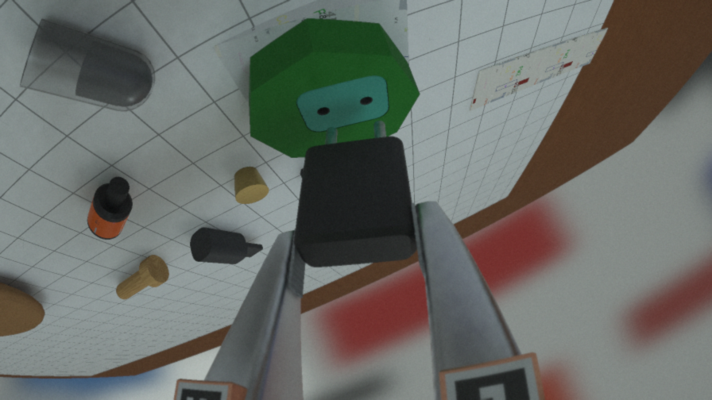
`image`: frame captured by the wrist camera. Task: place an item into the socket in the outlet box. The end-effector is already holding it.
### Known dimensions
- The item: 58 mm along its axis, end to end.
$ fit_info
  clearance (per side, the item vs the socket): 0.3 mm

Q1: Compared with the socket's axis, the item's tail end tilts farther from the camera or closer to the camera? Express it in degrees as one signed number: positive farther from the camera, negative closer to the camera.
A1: -20
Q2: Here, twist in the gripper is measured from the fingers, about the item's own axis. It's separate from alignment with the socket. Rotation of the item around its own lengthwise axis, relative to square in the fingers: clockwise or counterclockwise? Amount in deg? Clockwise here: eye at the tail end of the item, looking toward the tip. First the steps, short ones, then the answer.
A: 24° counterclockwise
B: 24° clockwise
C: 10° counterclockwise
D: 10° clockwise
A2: Across its tip, its midline runs from (326, 131) to (384, 123)
Square in the fingers, that would run from (328, 134) to (383, 119)
So it's rolled about 10° clockwise
So: D
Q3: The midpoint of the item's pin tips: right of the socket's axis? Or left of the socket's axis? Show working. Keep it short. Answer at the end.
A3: Tip at (355, 127), socket at (344, 105)
Gap along the axis ≈ 15.2 mm
Pushed straight in, it lands at (348, 98)
Its miss has a component of 5.2 px right
Scale that way ≈ 2.36 px/mm
Offset = 5.2 / 2.36 = 2.2 mm
So: Right
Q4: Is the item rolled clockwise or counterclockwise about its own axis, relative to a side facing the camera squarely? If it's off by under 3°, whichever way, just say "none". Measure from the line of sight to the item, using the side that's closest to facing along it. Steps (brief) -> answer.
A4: Across its tip, its midline runs from (326, 131) to (384, 123)
Square to the camera, that would run from (326, 127) to (384, 127)
So it's rolled about 9° counterclockwise
So: Counterclockwise
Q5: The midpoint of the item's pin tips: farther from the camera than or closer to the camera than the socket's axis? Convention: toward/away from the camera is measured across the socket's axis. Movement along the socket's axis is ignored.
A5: Closer
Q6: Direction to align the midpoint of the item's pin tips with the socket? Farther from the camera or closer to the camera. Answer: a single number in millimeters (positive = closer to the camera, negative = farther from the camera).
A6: -4.7
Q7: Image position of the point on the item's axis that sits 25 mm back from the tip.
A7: (355, 170)
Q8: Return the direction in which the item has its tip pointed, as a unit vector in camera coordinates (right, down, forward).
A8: [-0.01, -0.75, 0.66]
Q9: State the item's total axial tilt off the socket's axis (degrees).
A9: 22
